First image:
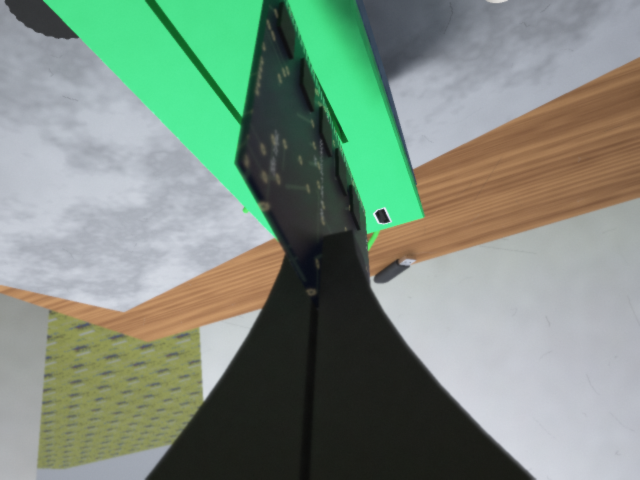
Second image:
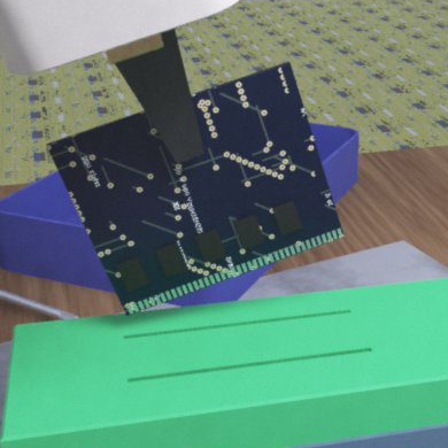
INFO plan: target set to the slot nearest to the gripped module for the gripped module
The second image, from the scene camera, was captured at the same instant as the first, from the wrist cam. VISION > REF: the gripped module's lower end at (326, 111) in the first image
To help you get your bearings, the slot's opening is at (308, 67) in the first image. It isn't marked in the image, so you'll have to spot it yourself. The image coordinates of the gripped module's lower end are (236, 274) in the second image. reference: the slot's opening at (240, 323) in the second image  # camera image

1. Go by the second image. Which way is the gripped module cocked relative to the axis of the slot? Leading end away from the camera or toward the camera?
away

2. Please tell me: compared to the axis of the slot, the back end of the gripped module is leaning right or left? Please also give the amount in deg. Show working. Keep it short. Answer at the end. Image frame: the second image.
Leading end at (236, 274)
30 mm back along its center line: (209, 204)
If it were straight, that would be at (235, 196)
The difference has a component of 25.5 px left
At about 2.96 px/mm, that's 25.5 / 2.96 = 8.6 mm
Its back end leans asin(8.6 / 30) = 17° that way, so its leading end points right
Final answer: left, 17°

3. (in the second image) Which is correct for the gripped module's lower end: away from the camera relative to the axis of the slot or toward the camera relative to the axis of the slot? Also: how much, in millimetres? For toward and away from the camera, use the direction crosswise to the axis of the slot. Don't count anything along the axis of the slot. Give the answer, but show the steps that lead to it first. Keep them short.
The second image: leading end at (236, 274), slot at (240, 323)
The first image: leading end at (326, 111), slot at (308, 67)
Let g be the gap along the axis, d the offset away from the second image's camera, and s the offset to the right in the second image
s ≈ -0.9 mm
In the second image it looks 17.3 mm out along the axis: 0.87 g + 0.49 d = 17.3
In the first image it looks 2.5 mm across the axis (right is positive): 1.0 d + 0.05 s = 2.5
Solving: g = 18.5 mm, d = 2.5 mm
Final answer: away, 2.5 mm

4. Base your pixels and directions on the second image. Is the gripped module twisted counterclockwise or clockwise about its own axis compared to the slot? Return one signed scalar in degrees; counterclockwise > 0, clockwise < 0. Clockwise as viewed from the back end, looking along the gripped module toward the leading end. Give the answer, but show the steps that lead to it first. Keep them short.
Across its leading end, its midline runs from (131, 313) to (339, 237)
Matched to the slot, that would run from (132, 314) to (338, 236)
So it's rolled about 1° clockwise
Final answer: -1
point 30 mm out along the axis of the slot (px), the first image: (324, 148)
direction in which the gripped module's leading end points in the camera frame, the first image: [0.01, -0.74, 0.67]
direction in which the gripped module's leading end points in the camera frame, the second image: [0.24, 0.84, 0.48]
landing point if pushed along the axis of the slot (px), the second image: (238, 320)
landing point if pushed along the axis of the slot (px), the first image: (316, 63)
